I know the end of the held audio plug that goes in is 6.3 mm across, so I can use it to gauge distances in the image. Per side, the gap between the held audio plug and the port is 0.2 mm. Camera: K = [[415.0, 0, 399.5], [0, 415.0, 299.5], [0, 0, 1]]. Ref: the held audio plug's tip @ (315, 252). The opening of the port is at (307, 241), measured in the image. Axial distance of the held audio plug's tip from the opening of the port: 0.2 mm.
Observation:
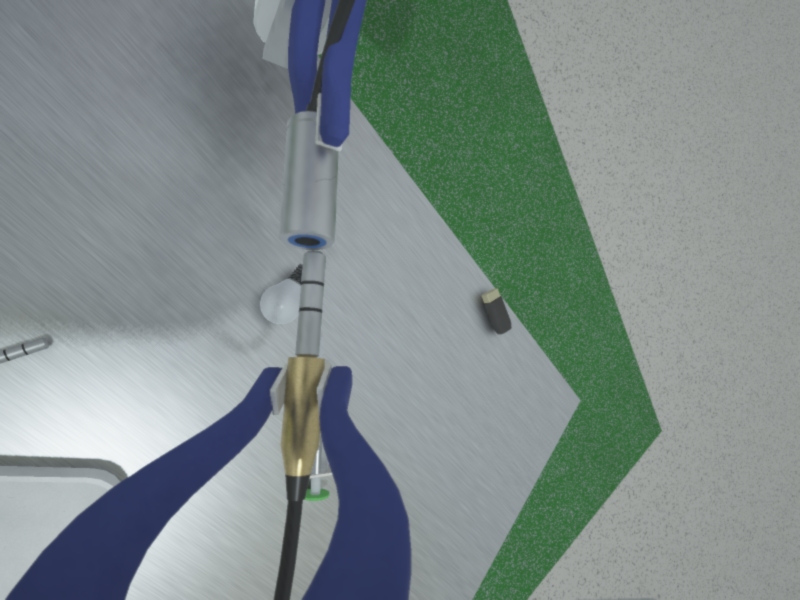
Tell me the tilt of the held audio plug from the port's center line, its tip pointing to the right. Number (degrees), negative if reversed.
+1
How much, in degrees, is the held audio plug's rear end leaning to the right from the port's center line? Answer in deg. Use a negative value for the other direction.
-1
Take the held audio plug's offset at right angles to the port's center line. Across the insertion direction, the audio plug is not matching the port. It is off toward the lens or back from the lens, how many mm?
Back from the lens, 8.3 mm.
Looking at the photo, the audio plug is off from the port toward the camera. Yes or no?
No
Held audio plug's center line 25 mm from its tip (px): (308, 340)
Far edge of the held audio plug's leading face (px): (314, 255)
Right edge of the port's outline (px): (320, 242)
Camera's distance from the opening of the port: 11.4 cm
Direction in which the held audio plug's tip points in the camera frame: [0.03, -0.98, 0.22]
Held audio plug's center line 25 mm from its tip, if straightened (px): (310, 340)
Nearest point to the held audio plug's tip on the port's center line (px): (307, 242)
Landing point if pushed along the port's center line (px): (315, 252)
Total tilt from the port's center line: 1°
